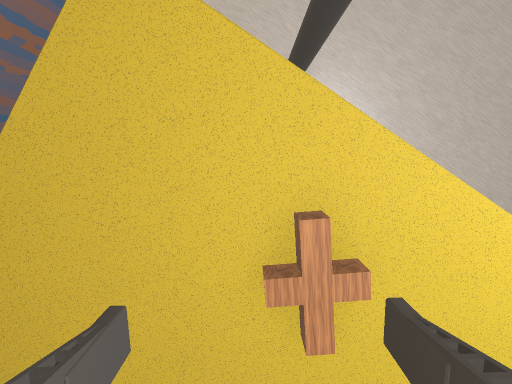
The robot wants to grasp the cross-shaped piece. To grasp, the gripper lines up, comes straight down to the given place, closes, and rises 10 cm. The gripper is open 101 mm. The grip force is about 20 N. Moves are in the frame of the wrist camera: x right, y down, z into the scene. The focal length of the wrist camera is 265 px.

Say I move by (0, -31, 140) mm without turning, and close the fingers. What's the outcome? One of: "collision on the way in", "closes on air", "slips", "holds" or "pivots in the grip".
collision on the way in
